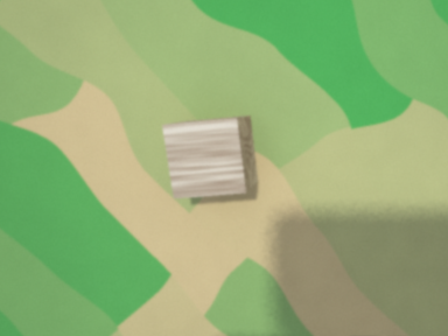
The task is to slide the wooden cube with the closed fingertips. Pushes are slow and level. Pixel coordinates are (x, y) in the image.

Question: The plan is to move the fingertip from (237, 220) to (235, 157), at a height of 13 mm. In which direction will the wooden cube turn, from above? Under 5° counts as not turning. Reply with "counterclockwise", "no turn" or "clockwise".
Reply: counterclockwise
